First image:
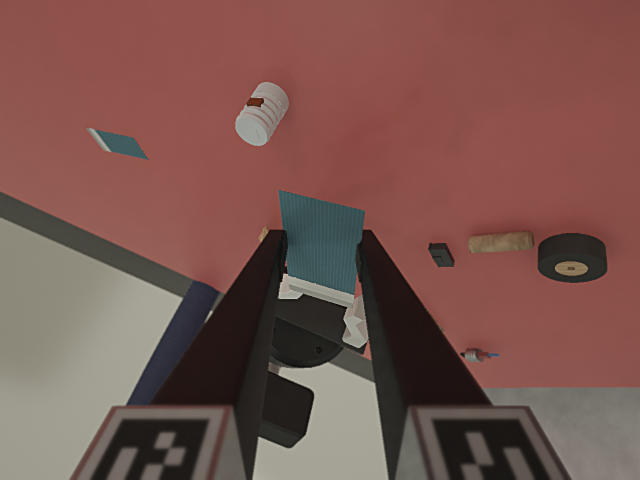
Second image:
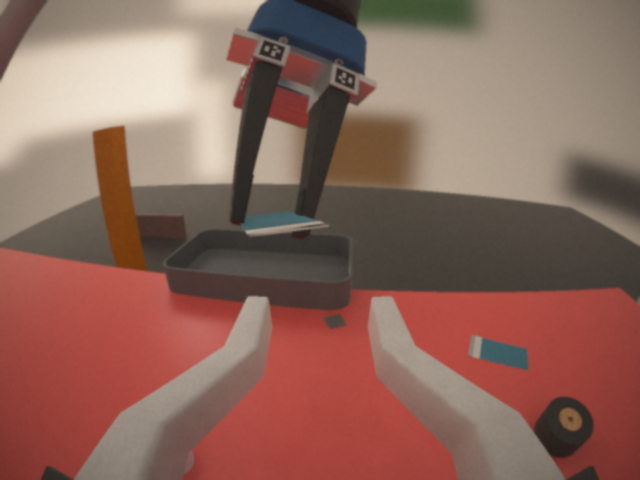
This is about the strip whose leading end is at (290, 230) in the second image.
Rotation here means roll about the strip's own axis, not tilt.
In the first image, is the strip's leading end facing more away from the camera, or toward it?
Away

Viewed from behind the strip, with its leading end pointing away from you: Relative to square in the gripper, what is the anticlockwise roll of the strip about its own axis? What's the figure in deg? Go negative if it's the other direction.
-20

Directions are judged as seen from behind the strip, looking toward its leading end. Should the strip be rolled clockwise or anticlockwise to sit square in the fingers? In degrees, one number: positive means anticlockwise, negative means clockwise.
+20

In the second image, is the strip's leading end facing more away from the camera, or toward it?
Toward

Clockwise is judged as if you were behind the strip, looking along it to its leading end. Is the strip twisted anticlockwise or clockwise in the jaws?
Clockwise

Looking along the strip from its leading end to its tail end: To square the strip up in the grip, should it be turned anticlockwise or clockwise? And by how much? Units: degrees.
20° clockwise
